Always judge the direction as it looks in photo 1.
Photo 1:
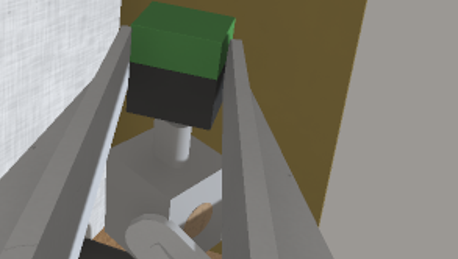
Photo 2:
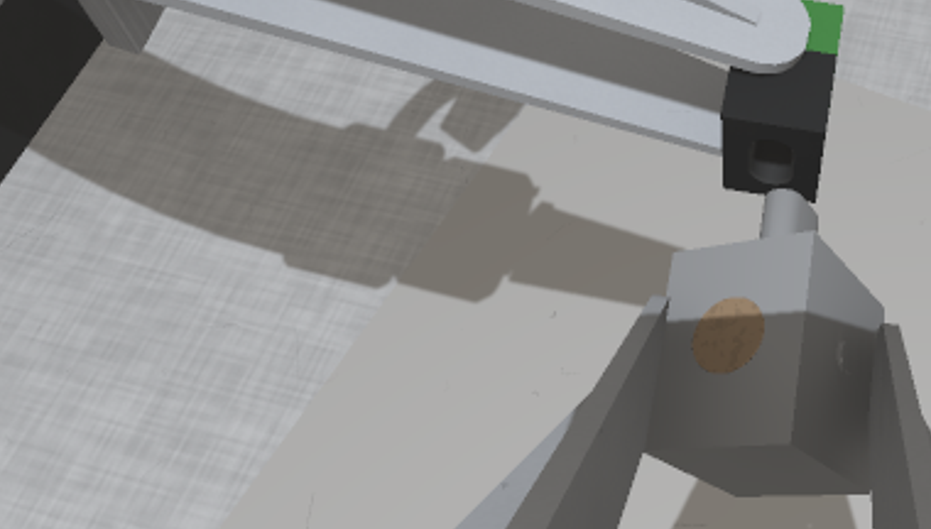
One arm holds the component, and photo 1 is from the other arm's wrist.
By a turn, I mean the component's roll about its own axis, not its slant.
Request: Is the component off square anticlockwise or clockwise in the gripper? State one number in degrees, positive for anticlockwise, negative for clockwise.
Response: -30

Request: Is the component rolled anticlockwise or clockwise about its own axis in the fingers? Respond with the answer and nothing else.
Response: Clockwise

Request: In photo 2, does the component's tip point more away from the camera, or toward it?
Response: Away
